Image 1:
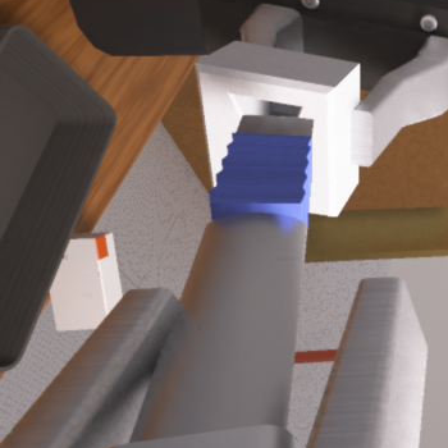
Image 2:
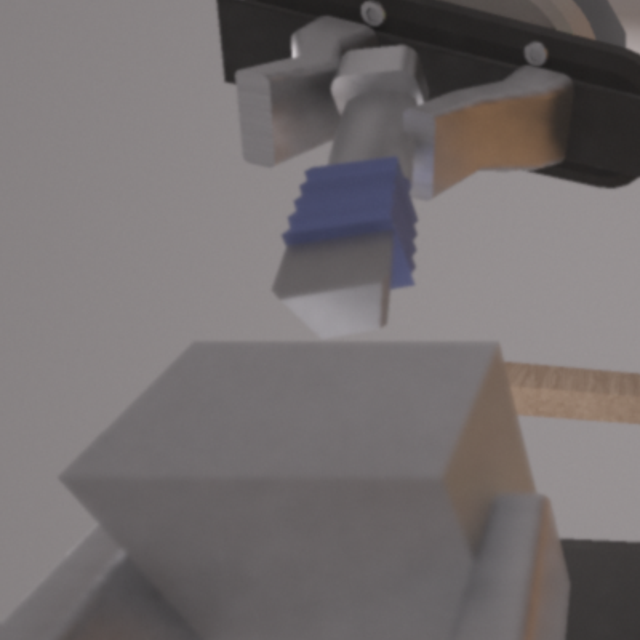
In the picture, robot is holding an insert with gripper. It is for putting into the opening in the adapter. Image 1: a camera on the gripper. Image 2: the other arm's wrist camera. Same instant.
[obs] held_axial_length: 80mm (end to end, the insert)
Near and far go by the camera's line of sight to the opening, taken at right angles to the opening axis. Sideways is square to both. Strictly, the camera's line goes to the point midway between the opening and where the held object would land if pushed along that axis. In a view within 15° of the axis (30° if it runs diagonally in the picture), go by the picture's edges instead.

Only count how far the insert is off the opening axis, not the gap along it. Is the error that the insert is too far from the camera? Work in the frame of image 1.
No

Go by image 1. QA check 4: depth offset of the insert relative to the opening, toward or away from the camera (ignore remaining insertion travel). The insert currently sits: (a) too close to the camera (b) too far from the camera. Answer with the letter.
a

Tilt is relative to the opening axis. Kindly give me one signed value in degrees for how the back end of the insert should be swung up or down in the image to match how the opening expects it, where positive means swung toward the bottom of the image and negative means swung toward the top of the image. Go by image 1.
-13°

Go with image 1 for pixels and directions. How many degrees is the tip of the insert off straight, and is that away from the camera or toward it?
12°, away from the camera
